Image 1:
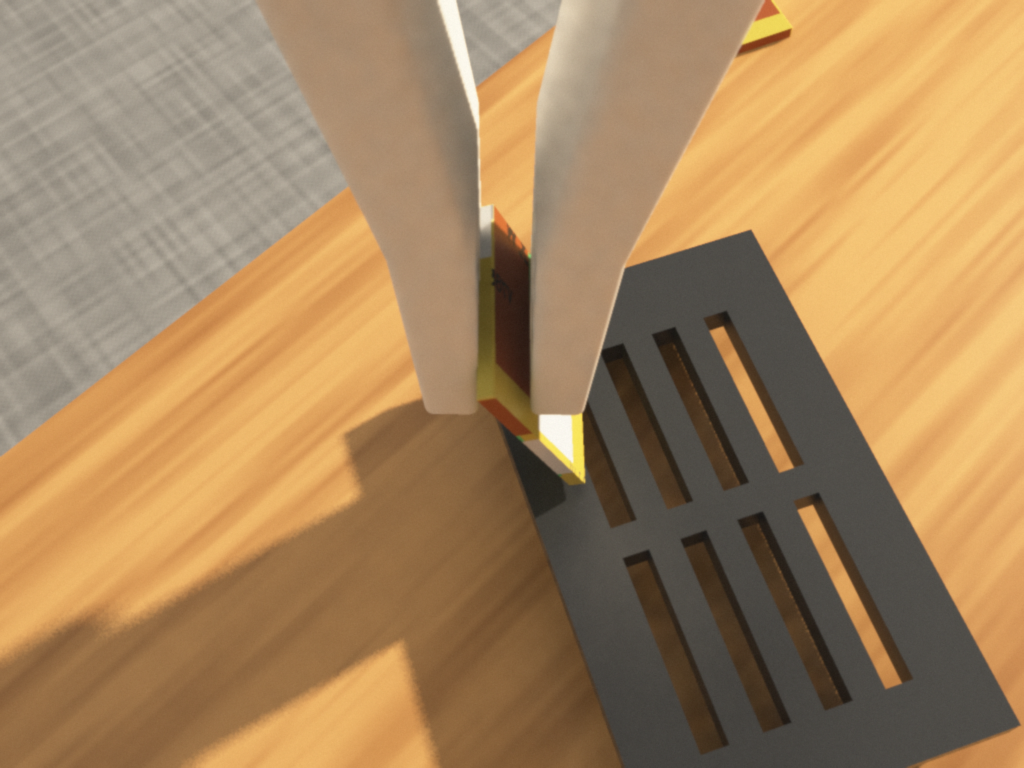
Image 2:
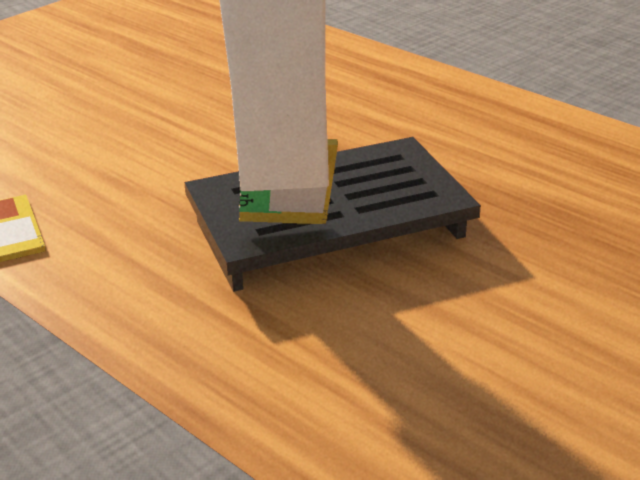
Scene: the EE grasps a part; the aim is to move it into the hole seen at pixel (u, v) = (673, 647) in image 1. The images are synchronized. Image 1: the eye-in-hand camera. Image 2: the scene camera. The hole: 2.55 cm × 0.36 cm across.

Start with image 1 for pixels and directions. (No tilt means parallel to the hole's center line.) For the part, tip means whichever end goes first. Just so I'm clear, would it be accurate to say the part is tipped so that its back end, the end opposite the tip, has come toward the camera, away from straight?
Yes

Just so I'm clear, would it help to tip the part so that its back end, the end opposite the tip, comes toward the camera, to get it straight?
No

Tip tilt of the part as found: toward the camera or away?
As found, the tip is tilted 8° away from the camera.

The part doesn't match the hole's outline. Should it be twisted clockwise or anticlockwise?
anticlockwise

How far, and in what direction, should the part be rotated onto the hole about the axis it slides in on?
18 degrees counterclockwise

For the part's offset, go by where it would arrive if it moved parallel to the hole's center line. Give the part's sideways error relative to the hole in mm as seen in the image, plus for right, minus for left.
-15.4 mm

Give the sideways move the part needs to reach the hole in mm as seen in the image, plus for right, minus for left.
+15.4 mm

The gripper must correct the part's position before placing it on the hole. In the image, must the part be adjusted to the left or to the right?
To the right

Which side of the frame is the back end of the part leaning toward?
Left

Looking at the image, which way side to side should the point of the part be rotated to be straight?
Left

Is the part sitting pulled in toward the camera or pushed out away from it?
Pushed out away from the camera, 31.5 mm.

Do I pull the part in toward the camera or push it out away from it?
Pull it in toward the camera, 31.5 mm.
